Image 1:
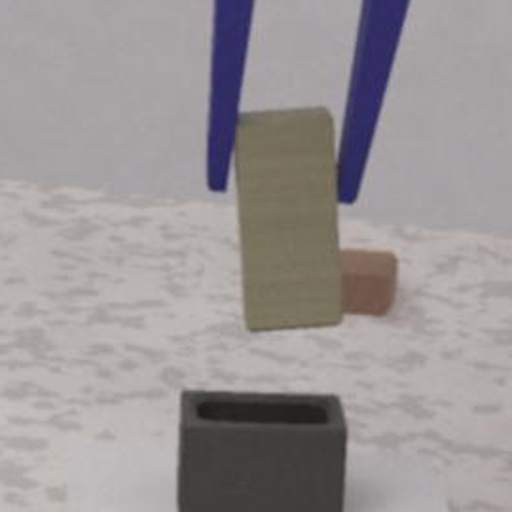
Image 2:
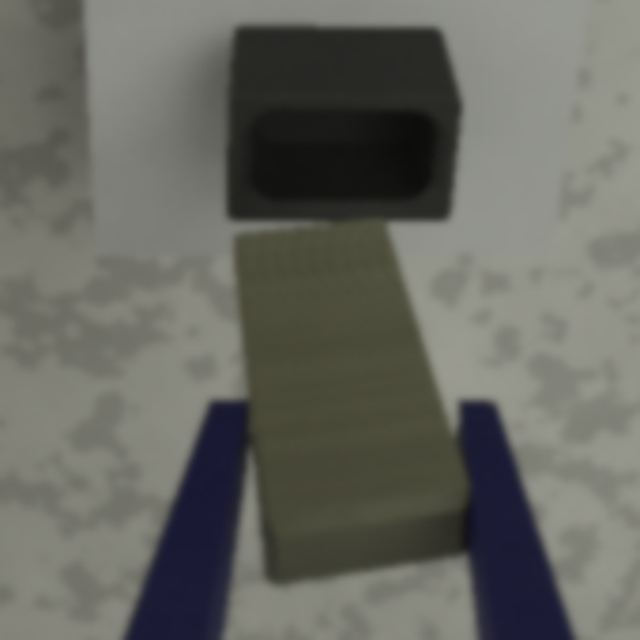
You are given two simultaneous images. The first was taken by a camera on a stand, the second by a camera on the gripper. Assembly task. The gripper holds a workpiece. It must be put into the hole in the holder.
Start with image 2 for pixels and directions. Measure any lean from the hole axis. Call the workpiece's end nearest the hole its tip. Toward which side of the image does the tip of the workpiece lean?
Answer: Left
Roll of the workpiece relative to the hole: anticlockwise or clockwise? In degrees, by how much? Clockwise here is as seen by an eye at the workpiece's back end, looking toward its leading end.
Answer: Anticlockwise, 3°
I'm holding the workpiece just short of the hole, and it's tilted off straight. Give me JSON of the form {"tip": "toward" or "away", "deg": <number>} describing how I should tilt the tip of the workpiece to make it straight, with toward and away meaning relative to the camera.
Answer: {"tip": "toward", "deg": 2}
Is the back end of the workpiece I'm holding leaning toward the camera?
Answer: Yes.
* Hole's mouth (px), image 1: [262, 408]
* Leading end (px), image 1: [293, 324]
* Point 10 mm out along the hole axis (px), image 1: [266, 343]
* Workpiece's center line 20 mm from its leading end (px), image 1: [286, 192]
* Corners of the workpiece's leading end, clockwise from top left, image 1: [248, 322], [334, 316], [338, 326], [251, 333]
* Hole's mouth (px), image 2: [343, 162]
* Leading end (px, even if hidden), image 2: [309, 246]
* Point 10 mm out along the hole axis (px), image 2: [348, 225]
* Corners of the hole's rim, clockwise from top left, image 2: [250, 115], [439, 117], [431, 206], [248, 206]
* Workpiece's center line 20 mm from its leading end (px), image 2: [343, 411]
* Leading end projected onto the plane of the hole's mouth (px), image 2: [306, 163]
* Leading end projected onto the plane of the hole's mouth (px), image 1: [288, 409]
